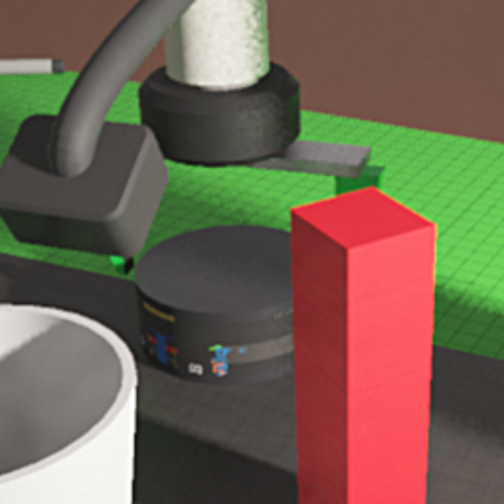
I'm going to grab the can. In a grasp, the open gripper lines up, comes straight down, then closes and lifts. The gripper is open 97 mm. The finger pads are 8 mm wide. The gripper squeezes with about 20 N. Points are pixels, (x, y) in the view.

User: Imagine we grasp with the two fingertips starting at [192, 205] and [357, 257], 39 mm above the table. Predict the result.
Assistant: The fingers miss it, and close on air.
